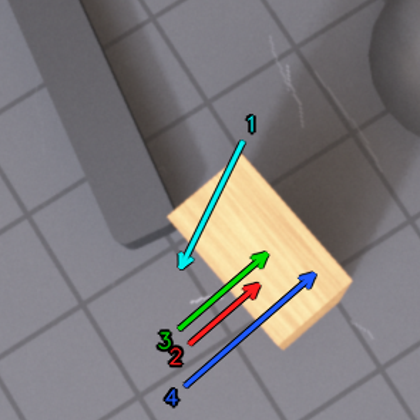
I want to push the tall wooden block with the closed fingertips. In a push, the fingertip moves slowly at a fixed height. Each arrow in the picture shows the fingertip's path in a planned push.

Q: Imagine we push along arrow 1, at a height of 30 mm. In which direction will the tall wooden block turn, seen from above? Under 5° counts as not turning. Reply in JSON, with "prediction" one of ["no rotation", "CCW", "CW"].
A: {"prediction": "CCW"}
